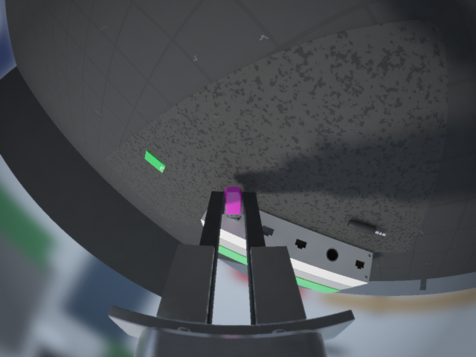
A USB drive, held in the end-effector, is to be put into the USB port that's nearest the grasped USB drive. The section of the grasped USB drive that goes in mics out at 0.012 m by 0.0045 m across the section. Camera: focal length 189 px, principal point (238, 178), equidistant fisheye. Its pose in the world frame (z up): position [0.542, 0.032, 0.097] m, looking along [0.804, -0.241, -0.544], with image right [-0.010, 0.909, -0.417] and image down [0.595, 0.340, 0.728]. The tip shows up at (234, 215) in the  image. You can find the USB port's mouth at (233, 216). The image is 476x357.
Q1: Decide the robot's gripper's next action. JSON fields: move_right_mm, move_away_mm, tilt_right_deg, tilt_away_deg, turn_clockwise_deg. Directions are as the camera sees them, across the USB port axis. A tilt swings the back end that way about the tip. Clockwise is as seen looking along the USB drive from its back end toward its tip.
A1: {"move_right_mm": -0.1, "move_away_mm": -0.1, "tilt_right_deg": 2, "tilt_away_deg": 2, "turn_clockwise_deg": 24}
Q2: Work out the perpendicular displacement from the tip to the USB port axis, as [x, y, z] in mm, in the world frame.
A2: [0.0, 0.0, 0.2]
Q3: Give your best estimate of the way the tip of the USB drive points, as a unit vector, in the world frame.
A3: [1.00, -0.01, -0.04]
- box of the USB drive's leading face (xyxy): [228, 213, 239, 217]
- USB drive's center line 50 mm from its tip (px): (233, 191)
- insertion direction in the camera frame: [-0.03, 0.59, 0.81]
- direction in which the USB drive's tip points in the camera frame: [0.00, 0.57, 0.82]
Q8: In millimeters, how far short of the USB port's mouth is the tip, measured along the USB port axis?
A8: Can't tell exactly from this far: roughly 0 to 12 mm. A closer look would help.
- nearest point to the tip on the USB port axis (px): (233, 215)
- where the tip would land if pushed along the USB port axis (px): (234, 216)
